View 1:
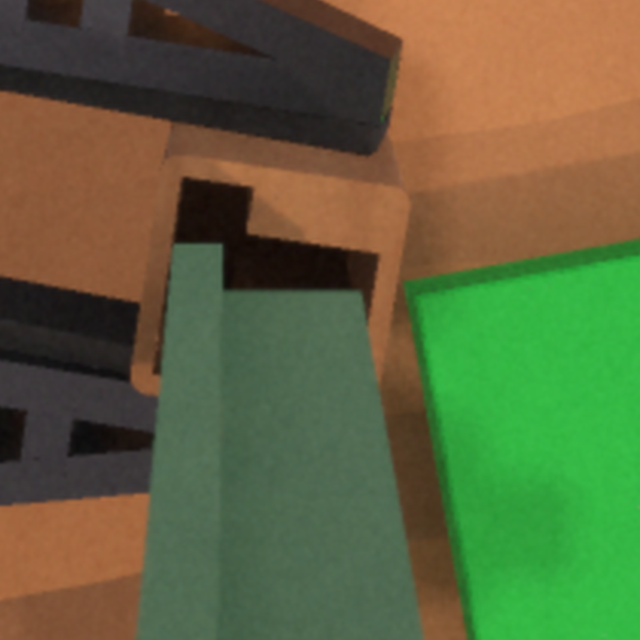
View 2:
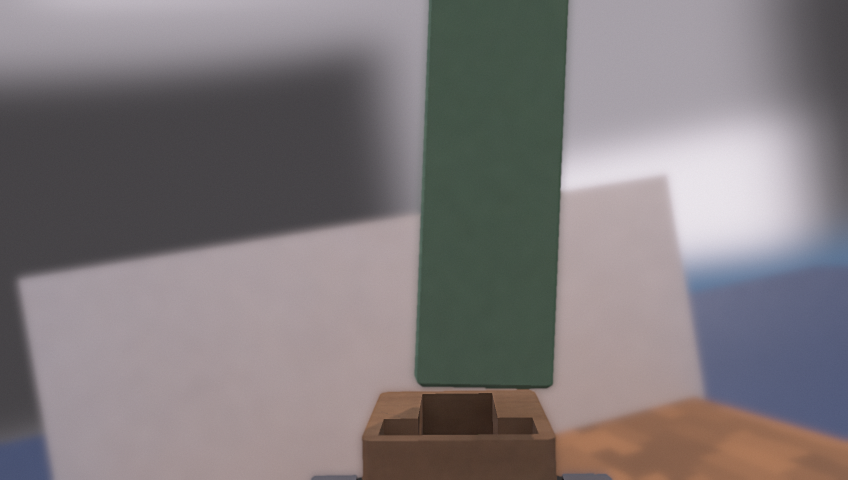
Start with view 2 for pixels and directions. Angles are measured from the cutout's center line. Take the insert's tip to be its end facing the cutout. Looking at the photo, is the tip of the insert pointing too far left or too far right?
It's pointing too far left.
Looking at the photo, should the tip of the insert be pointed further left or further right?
It should be pointed further right.
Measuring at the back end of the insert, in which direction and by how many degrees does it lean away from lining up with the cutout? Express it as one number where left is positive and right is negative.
-3°
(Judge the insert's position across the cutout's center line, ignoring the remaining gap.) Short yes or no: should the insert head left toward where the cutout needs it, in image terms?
Yes
